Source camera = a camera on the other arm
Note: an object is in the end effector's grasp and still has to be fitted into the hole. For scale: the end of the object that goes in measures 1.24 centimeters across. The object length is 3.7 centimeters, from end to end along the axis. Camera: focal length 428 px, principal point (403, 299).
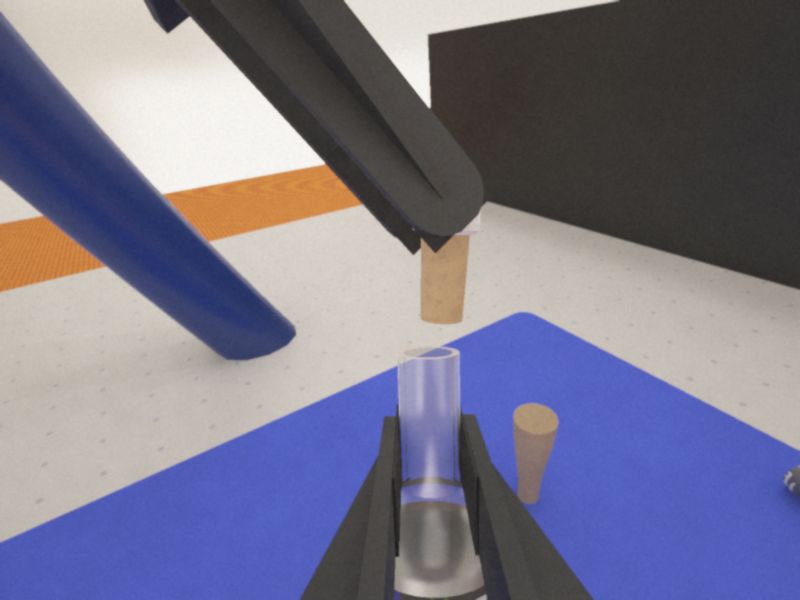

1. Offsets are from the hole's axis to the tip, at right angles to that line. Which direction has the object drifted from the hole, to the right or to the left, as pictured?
It has drifted to the right.

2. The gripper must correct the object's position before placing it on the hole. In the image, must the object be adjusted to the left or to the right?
To the left

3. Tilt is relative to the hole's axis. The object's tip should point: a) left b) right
b

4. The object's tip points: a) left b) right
a

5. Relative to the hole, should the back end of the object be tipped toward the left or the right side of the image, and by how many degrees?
Toward the left side, 3 degrees

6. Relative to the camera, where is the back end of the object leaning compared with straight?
Toward the camera

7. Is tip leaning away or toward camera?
away
